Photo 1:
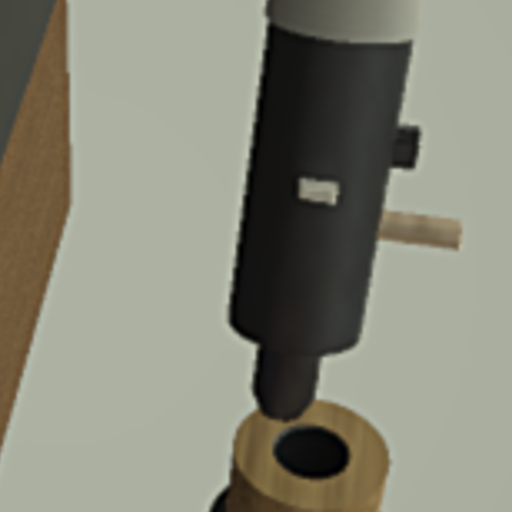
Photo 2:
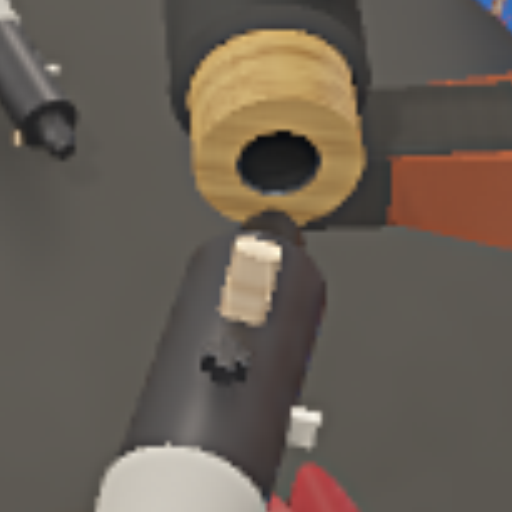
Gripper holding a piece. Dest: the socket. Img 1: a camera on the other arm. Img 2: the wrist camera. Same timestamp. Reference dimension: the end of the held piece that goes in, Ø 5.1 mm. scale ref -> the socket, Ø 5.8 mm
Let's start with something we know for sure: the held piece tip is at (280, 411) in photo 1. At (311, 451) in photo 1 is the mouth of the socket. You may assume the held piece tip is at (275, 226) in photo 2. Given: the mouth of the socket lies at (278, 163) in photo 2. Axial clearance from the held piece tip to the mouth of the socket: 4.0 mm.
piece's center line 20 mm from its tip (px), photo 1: (317, 177)
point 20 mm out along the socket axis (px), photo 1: (342, 258)
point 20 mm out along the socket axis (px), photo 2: (299, 343)
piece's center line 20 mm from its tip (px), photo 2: (220, 394)
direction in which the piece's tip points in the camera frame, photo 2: [0.36, -0.61, 0.70]
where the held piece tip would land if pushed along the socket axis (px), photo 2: (271, 193)
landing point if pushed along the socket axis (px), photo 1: (275, 446)

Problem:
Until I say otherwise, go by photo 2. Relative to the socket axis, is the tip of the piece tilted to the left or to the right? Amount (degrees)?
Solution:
14° right

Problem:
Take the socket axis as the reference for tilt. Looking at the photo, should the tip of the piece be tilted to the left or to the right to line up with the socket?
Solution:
To the left.

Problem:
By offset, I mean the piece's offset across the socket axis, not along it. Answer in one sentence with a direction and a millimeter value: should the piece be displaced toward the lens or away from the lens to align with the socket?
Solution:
It should be displaced 2.8 mm toward the lens.

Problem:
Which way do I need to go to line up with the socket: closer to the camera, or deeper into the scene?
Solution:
Closer to the camera.

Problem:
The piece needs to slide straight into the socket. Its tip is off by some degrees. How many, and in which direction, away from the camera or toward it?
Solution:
5 degrees, away from the camera.

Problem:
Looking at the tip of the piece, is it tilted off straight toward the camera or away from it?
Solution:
Away

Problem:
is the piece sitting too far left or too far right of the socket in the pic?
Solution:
too far left

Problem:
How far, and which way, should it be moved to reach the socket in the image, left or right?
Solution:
0.8 mm right
